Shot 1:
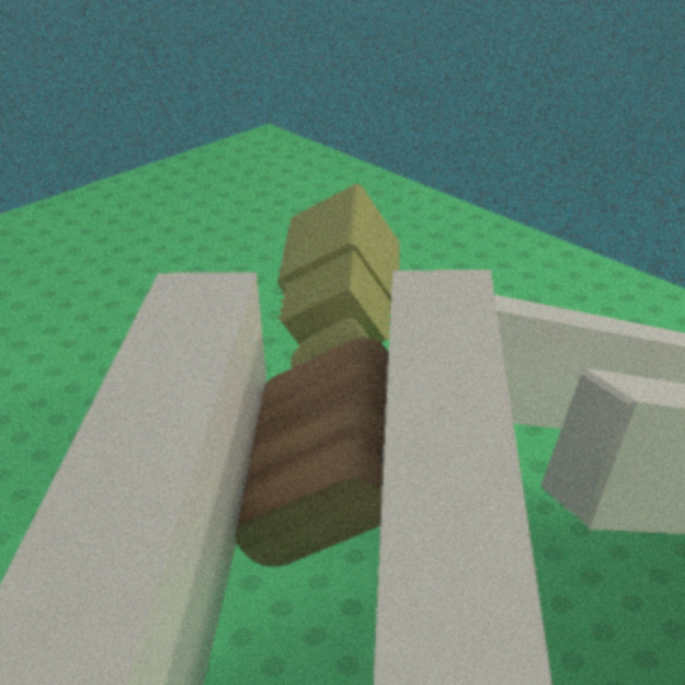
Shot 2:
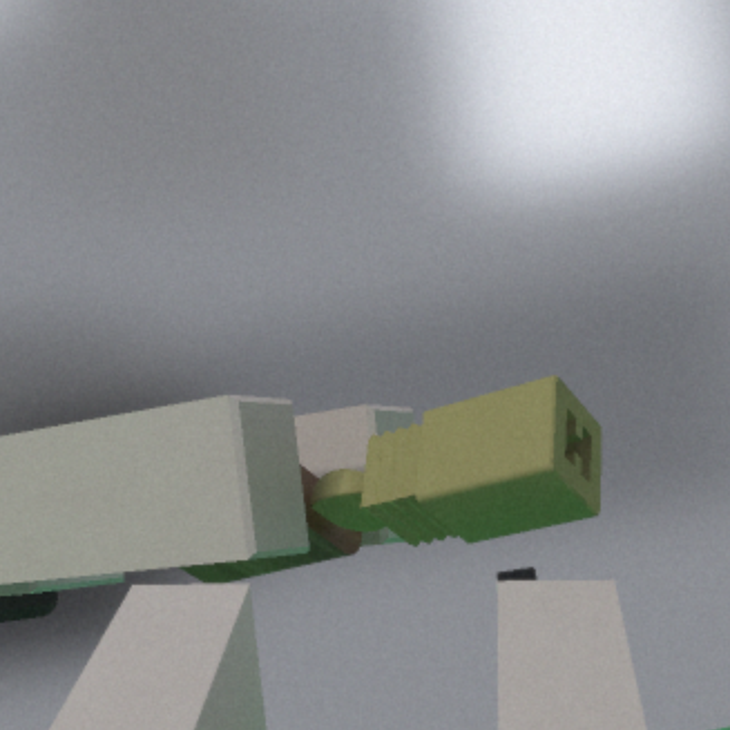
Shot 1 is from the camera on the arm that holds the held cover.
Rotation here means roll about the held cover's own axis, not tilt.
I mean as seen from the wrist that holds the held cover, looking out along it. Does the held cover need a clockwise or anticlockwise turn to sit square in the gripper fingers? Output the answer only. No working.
Clockwise

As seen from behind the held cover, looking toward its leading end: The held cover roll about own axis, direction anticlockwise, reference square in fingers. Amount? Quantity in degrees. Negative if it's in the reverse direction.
+29.0
